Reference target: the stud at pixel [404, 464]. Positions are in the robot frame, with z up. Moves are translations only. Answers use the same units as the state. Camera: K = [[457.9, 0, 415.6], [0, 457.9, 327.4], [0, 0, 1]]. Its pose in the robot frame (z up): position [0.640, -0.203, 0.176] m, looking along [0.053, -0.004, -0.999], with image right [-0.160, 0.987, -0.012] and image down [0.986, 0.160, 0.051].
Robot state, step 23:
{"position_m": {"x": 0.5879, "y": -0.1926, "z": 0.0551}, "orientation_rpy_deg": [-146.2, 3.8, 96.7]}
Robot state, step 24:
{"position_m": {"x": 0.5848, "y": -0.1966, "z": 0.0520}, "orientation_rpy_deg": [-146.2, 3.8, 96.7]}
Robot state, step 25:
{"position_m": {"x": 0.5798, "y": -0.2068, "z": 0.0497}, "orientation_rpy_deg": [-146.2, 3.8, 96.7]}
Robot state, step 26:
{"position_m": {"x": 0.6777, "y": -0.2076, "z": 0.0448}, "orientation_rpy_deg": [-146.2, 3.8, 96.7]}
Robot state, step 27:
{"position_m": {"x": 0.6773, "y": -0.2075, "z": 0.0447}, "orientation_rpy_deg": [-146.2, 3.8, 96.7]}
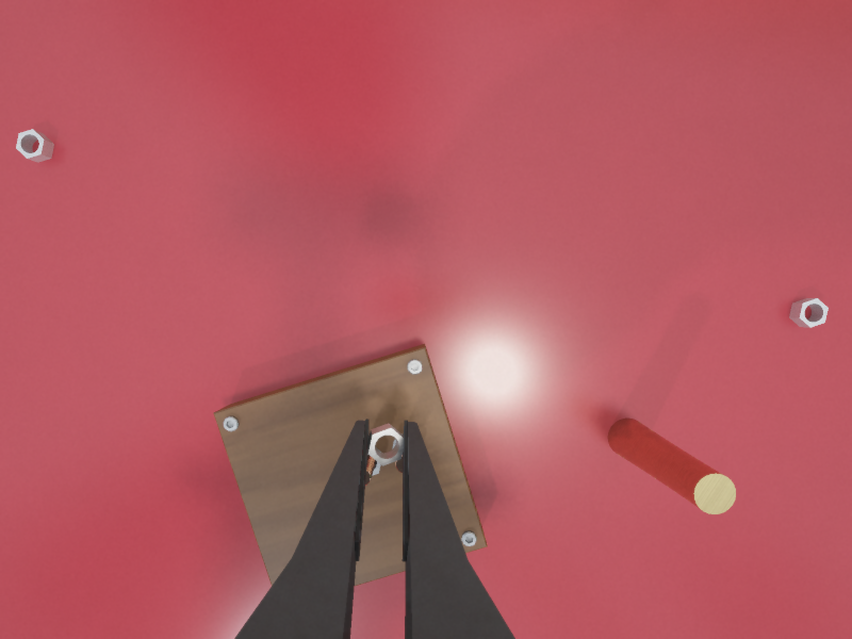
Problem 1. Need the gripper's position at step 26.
{"x": 0.6777, "y": -0.2076, "z": 0.0448}
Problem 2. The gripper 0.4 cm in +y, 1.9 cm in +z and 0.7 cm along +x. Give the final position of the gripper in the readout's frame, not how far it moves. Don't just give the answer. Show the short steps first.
Now at {"x": 0.6773, "y": -0.2075, "z": 0.0447}
Move by {"x": 0.0070, "y": 0.0040, "z": 0.0190}
x: 0.6773 + 0.0070 = 0.6843
y: -0.2075 + 0.0040 = -0.2035
z: 0.0447 + 0.0190 = 0.0637
Answer: {"x": 0.6843, "y": -0.2035, "z": 0.0637}
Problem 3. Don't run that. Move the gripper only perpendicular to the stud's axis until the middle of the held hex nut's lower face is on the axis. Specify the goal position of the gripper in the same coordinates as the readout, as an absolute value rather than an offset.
{"x": 0.6870, "y": -0.2004, "z": 0.0447}
